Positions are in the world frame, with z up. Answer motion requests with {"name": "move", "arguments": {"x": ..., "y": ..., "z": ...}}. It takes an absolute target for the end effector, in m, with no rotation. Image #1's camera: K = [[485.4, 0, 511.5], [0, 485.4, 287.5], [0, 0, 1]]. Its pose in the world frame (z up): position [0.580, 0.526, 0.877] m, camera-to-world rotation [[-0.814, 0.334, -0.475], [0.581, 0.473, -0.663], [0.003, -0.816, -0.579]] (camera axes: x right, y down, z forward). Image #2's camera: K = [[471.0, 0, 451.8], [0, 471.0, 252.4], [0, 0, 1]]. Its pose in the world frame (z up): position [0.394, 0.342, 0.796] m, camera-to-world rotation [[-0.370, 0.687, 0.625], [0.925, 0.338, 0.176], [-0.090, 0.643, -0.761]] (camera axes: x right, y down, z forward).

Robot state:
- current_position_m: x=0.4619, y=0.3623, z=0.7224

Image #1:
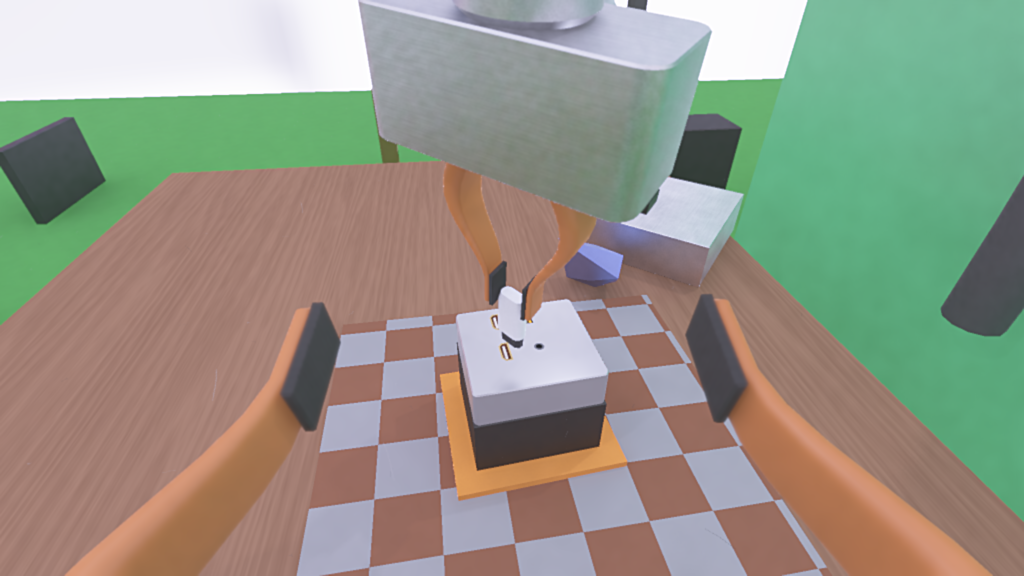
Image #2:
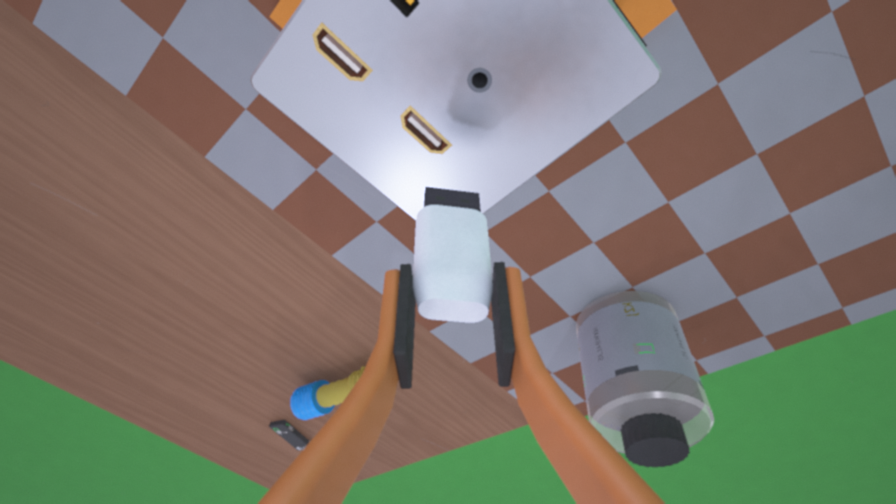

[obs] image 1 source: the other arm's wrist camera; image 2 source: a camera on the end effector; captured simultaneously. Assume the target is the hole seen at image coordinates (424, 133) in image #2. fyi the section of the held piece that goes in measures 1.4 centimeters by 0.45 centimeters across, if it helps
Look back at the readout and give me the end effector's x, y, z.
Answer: x=0.4619, y=0.3623, z=0.7224
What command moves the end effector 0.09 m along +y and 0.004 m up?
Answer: {"name": "move", "arguments": {"x": 0.4619, "y": 0.4523, "z": 0.7264}}
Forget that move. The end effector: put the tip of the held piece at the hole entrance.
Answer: {"name": "move", "arguments": {"x": 0.4579, "y": 0.3507, "z": 0.7037}}
